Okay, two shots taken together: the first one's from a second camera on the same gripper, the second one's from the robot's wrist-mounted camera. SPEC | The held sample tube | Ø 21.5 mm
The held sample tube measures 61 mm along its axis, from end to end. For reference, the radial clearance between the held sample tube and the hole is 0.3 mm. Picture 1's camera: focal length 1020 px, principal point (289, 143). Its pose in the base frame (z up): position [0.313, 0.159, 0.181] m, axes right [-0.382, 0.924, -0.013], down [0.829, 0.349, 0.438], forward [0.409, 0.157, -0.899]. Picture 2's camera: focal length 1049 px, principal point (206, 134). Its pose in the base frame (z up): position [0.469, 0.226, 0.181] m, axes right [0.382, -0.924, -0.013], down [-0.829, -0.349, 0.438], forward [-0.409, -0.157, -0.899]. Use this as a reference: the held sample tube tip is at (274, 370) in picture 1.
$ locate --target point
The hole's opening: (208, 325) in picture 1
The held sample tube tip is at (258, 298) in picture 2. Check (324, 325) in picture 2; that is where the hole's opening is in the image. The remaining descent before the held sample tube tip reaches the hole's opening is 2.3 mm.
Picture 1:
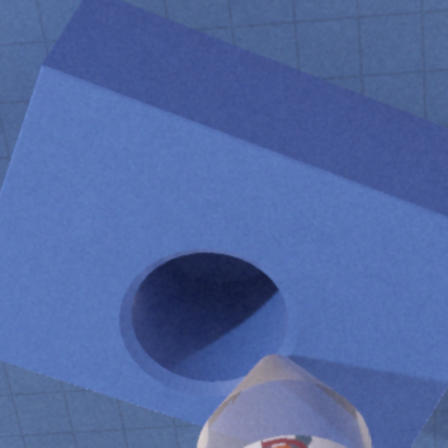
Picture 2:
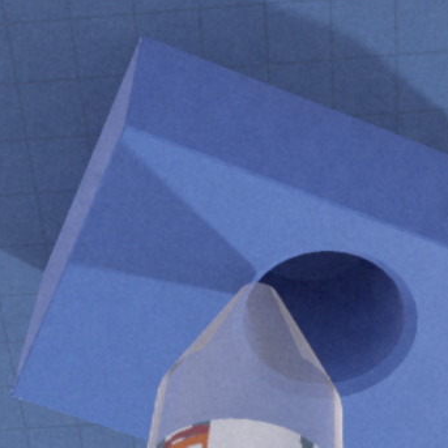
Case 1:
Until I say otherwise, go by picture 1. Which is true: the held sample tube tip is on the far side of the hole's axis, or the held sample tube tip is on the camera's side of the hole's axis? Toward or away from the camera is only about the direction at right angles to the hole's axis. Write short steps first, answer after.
Picture 1: tip at (274, 370), hole at (208, 325)
Picture 2: tip at (258, 298), hole at (324, 325)
Let g be the gap along the axis, d the offset away from picture 1's camera, and s the offset to the right in picture 1
s ≈ 9.7 mm
In picture 1 it looks 5.0 mm out along the axis: 0.59 g + 0.8 d - 0.05 s = 5.0
In picture 2 it looks -4.6 mm out along the axis: 0.6 g - 0.78 d - 0.21 s = -4.6
Solving: g = 2.4 mm, d = 5.1 mm
Answer: far side
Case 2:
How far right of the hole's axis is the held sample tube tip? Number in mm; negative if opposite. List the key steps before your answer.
Tip at (274, 370), hole at (208, 325)
Gap along the axis ≈ 2.3 mm
Pushed straight in, it lands at (275, 360)
Its miss has a component of 69.2 px right
Scale that way ≈ 7.12 px/mm
Offset = 69.2 / 7.12 = 9.7 mm
Answer: 9.7
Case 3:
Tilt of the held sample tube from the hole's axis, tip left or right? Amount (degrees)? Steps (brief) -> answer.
Tip at (274, 370)
10 mm back along its center line: (279, 412)
If it were straight, that would be at (272, 419)
The difference has a component of 5.7 px right
At about 7.65 px/mm, that's 5.7 / 7.65 = 0.7 mm
Its rear end leans asin(0.7 / 10) = 4° that way, so its tip points left
Answer: left, 4°
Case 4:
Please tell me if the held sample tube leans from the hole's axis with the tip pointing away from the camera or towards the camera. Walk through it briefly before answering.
If it were straight, the held sample tube would be seen about 39° from end-on
It's seen about 32° from end-on
Its rear end leans 39 - 32 = 7° towards the camera, so its tip points away from the camera
Answer: away
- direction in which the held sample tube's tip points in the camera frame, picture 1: [-0.07, -0.33, 0.94]
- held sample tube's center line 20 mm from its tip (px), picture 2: (248, 415)
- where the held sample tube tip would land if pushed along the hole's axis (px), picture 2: (257, 288)
